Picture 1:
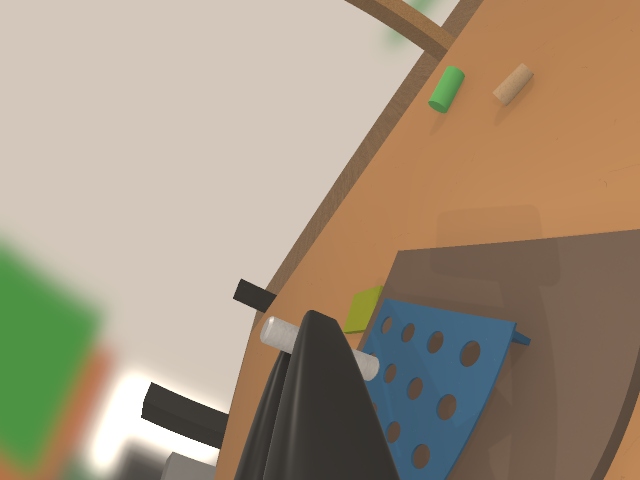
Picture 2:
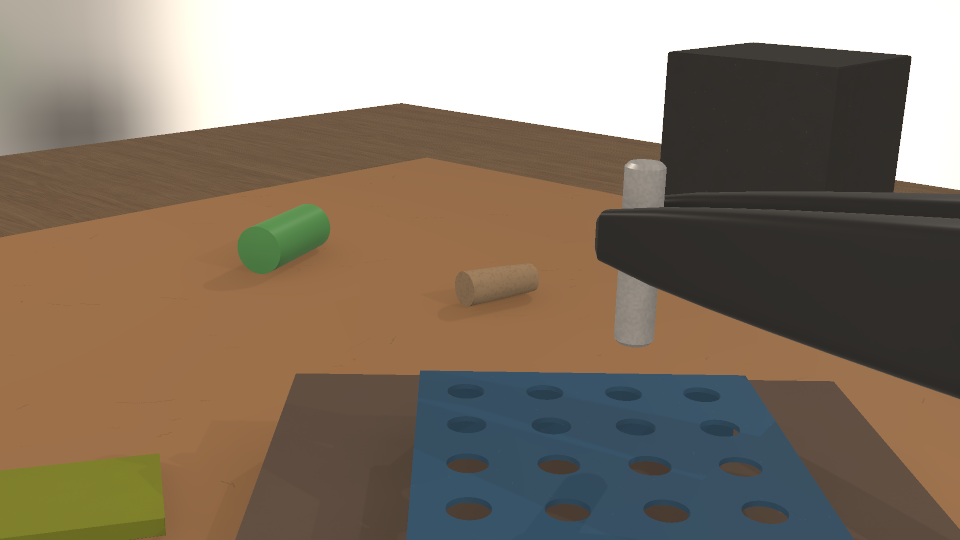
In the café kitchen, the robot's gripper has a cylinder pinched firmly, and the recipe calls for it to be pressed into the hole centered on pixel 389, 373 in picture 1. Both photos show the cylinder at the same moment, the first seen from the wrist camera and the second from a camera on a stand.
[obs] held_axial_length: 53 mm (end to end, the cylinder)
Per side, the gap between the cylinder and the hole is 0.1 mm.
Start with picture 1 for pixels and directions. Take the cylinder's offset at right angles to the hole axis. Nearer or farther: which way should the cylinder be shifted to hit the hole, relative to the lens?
Farther
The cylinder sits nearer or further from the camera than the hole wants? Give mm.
Nearer, 23 mm.
